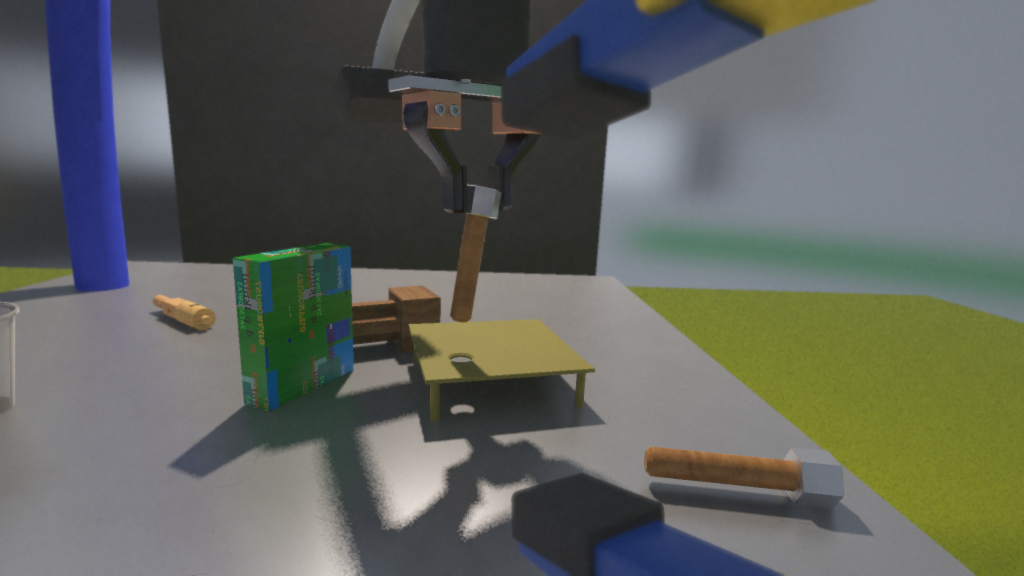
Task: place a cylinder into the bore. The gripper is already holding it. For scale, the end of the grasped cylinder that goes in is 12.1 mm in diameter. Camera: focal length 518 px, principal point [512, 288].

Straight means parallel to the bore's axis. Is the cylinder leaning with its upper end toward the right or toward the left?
Its upper end is leaning toward the right.

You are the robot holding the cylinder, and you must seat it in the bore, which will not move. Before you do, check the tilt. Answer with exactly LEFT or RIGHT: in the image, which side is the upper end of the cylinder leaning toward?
RIGHT

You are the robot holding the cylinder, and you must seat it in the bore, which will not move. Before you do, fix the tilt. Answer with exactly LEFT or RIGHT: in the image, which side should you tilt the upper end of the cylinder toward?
LEFT

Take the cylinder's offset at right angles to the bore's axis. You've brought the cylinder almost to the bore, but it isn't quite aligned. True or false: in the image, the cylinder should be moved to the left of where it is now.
False

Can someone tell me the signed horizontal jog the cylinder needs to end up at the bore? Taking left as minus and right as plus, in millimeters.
+1.0 mm

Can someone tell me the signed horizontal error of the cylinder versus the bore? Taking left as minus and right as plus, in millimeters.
-1.0 mm

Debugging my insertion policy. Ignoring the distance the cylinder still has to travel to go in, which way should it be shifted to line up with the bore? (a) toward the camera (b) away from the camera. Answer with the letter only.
a

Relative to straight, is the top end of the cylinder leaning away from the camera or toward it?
It leans 5 degrees away from the camera.

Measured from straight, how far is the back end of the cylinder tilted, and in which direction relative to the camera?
5°, away from the camera
